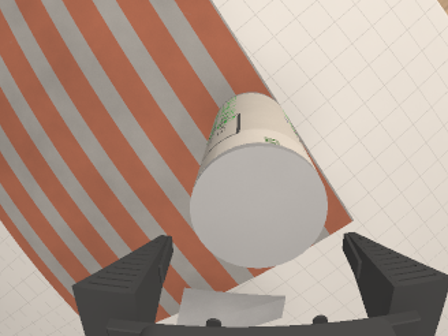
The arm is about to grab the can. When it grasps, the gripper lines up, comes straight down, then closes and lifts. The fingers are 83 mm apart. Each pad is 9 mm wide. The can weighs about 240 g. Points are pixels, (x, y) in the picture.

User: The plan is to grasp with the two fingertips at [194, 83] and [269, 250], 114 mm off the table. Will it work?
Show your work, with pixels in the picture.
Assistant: Way in: clear.
The fingers overlap it by 20 mm from their tips.
Width at the pads: 54 mm
Once gripped, the pads press on it about 5° from head-on.
Weight: about 240 g
Center of mass: [253, 157], 6 mm horizontally from the middle of where it's gripped
The pads can hold that.
Answer: Yes
